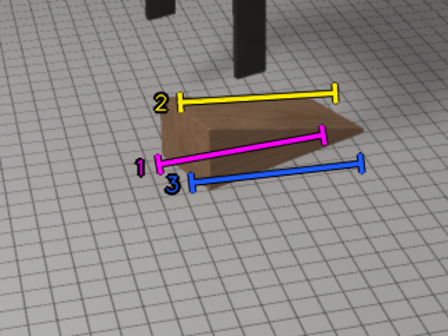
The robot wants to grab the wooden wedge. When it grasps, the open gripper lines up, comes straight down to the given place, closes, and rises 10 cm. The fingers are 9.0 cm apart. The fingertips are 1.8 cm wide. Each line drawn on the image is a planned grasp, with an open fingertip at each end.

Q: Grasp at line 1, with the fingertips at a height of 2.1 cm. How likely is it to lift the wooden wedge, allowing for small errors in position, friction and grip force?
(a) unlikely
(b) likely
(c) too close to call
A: a
